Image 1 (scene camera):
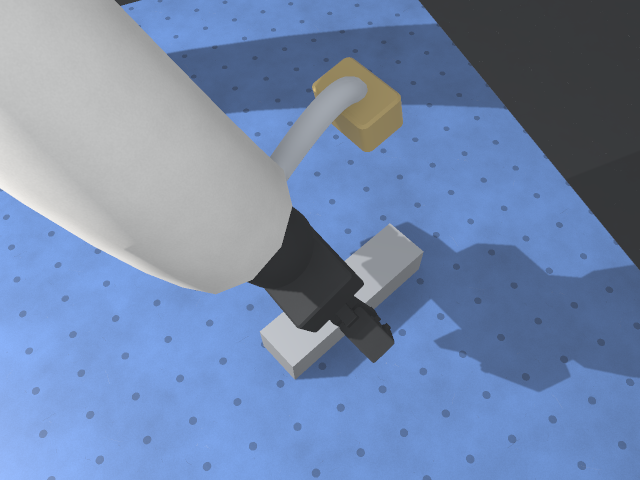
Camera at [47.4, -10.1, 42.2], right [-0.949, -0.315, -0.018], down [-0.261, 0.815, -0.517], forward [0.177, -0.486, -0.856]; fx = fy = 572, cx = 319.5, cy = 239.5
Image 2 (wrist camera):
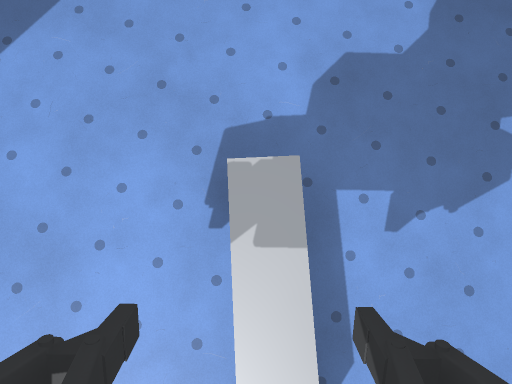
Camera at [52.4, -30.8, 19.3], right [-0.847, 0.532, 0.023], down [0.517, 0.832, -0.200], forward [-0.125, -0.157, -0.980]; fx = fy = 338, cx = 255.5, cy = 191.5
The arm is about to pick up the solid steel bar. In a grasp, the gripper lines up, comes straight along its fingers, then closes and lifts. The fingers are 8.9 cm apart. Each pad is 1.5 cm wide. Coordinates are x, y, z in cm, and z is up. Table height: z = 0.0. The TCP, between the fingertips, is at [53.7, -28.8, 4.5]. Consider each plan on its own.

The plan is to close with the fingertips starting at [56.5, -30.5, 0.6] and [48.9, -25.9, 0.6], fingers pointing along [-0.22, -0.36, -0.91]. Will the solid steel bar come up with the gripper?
Yes.

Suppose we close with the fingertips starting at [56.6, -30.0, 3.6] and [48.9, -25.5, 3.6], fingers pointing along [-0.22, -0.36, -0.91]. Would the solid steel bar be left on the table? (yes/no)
yes

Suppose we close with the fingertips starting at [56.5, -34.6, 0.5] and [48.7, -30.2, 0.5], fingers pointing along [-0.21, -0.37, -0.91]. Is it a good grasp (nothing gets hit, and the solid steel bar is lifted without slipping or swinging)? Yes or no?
No

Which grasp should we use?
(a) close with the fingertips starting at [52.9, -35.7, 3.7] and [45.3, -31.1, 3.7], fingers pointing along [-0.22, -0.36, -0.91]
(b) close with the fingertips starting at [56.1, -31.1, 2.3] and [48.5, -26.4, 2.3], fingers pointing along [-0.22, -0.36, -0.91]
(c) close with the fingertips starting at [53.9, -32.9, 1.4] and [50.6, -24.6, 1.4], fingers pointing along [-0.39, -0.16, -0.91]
(b)

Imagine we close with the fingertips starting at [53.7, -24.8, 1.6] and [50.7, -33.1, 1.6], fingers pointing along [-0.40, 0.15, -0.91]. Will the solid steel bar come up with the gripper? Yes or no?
No
